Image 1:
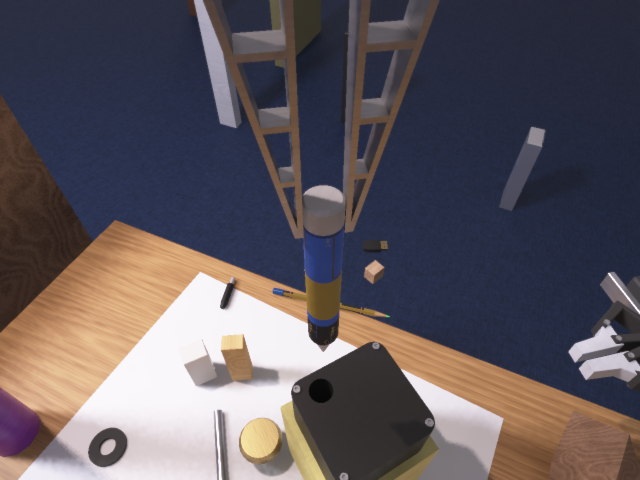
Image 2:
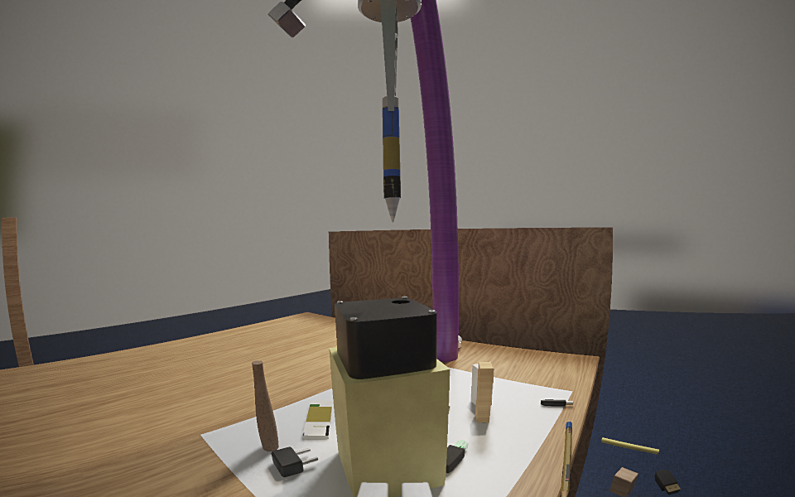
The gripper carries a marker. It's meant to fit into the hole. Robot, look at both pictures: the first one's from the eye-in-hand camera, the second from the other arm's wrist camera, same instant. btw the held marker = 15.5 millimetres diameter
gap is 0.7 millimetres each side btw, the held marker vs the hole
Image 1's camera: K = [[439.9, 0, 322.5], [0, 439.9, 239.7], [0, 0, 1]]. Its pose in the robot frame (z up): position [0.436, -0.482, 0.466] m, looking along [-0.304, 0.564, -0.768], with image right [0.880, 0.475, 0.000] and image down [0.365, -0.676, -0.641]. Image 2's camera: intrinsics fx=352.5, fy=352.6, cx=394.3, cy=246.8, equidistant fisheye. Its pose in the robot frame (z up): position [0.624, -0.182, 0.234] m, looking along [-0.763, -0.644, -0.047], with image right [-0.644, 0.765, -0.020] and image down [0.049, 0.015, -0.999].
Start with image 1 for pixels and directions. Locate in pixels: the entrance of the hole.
(321, 390)

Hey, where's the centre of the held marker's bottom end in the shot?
(323, 350)

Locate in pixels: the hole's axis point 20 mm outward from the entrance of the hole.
(320, 378)

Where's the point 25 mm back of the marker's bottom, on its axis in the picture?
(323, 328)

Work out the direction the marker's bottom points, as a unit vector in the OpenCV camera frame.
[0.00, 0.64, 0.77]

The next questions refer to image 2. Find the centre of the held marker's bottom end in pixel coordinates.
(392, 222)

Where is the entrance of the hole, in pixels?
(400, 301)

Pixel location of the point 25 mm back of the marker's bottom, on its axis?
(392, 194)

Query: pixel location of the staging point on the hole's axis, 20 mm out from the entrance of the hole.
(400, 280)

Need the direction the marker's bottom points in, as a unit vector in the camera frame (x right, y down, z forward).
[0.02, 1.00, 0.05]

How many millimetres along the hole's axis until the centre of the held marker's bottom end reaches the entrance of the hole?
72.1 mm

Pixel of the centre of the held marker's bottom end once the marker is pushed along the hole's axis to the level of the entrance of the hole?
(394, 302)

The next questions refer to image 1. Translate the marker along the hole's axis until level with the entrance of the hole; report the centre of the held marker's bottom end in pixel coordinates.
(323, 398)

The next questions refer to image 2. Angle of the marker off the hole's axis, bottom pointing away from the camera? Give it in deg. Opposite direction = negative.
0

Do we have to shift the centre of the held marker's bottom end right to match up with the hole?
yes

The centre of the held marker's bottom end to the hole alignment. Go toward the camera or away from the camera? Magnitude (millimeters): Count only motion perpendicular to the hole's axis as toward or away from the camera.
away, 0.4 mm

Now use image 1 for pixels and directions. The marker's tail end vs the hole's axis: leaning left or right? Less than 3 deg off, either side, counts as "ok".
ok
